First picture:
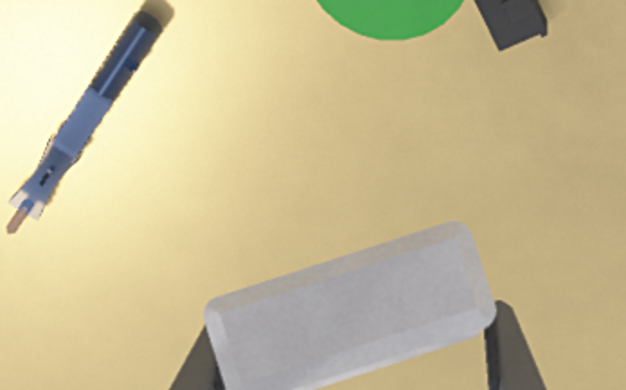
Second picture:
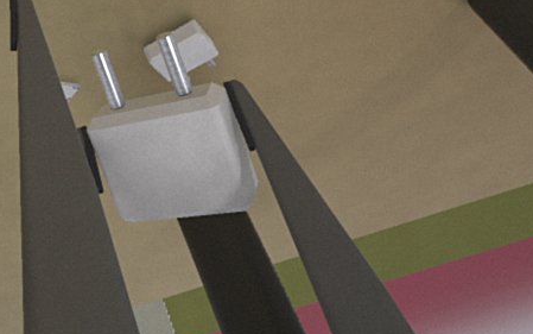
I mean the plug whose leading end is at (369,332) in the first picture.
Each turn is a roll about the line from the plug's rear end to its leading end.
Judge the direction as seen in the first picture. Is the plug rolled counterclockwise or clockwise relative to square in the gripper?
counterclockwise
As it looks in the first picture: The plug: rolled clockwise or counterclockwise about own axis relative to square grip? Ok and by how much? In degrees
counterclockwise, 17°
